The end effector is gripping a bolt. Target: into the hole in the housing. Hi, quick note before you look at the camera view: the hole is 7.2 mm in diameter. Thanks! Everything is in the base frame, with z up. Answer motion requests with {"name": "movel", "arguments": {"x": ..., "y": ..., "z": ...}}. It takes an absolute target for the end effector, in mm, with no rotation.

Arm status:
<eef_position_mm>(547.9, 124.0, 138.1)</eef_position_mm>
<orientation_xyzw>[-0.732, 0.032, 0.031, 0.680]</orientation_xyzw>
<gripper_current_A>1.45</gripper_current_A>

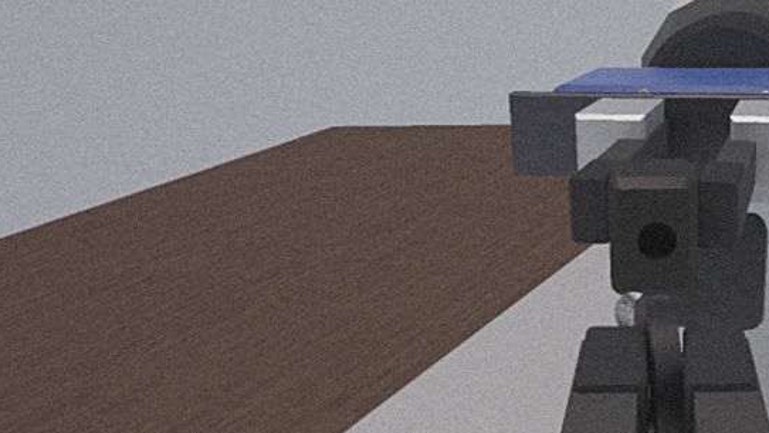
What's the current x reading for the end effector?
547.9
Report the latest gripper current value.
1.45 A
